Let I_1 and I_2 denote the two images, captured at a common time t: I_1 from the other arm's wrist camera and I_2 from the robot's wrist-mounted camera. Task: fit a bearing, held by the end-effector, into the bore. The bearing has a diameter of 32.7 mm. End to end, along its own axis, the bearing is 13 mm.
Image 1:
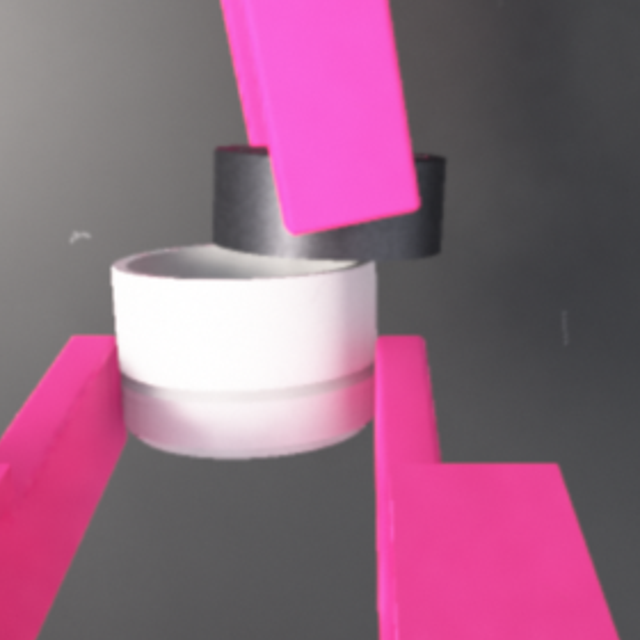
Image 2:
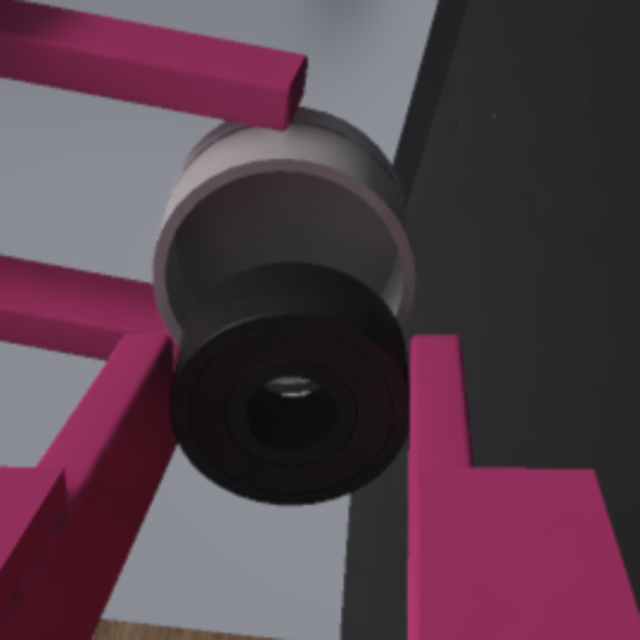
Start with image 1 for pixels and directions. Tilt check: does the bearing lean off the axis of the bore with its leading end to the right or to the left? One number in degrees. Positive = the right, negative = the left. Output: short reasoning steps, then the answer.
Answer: Leading end at (327, 245)
10 mm back along its center line: (329, 174)
If it were straight, that would be at (325, 175)
The difference has a component of 4.8 px to the right
At about 7.06 px/mm, that's 4.8 / 7.06 = 0.7 mm
Its rear end leans asin(0.7 / 10) = 4° that way, so its leading end points to the left
Answer: -4
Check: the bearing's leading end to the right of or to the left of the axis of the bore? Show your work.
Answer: Leading end at (327, 245), bore at (245, 259)
Gap along the axis ≈ 1.4 mm
Pushed straight in, it lands at (327, 255)
Its miss has a component of 82.7 px to the right
Scale that way ≈ 7.02 px/mm
Offset = 82.7 / 7.02 = 11.8 mm
Answer: Right
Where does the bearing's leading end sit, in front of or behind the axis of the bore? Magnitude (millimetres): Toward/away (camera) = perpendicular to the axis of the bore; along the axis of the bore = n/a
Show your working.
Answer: Image 1: leading end at (327, 245), bore at (245, 259)
Image 2: leading end at (293, 360), bore at (284, 282)
Let g be the gap along the axis, d the offset away from image 1's camera, and s the offset to the right in image 1
s ≈ 11.8 mm
In image 1 it looks 1.6 mm out along the axis: 0.99 g + 0.14 d - 0.01 s = 1.6
In image 2 it looks 1.9 mm across the axis (right is positive): 1.0 d + 0.01 s = 1.9
Solving: g = 1.5 mm, d = 1.8 mm
Answer: 1.8 mm behind
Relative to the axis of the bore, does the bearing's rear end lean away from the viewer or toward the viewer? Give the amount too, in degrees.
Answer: 0°
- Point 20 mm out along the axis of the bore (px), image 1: (238, 115)
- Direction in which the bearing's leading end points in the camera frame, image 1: [-0.04, 0.97, 0.22]
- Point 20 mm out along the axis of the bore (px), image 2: (280, 353)
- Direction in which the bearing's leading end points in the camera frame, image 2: [-0.06, -0.54, 0.84]
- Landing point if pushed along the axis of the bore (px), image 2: (293, 355)
